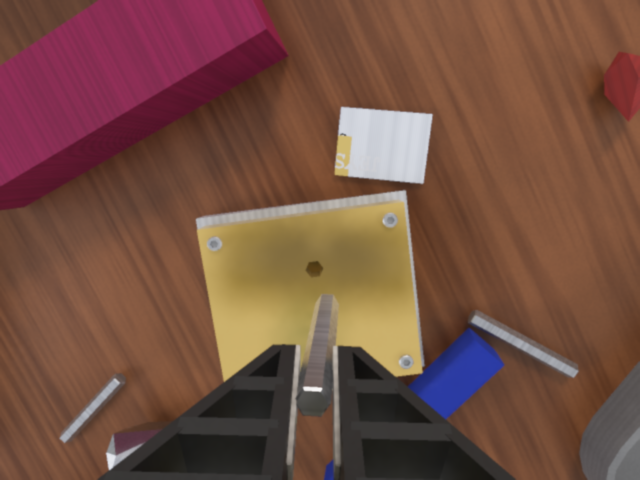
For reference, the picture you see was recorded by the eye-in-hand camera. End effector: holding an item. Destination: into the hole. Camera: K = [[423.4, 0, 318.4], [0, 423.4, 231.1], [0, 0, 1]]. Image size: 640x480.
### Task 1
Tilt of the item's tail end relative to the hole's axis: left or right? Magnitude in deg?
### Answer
left, 4 deg
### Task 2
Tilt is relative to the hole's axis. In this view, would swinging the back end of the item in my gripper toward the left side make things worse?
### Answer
Yes
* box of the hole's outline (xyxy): [305, 261, 323, 277]
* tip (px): [327, 303]
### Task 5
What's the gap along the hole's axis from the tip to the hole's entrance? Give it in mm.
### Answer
Can't tell exactly when looking along the axis: roughly 38 to 54 mm. A side view would settle it.
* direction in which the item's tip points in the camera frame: [0.08, -0.21, 0.97]
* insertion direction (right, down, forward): [0.01, -0.14, 0.99]
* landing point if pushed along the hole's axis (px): [325, 266]
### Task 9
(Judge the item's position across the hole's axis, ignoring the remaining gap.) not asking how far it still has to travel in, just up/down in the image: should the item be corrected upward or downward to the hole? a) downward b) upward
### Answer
a
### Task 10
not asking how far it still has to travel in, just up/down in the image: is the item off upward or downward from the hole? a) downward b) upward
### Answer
b
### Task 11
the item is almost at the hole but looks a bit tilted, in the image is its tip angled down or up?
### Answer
its tip is angled up.
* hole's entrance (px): [314, 269]
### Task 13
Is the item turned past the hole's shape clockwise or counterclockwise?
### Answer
clockwise
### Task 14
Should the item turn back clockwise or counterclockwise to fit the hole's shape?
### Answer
counterclockwise
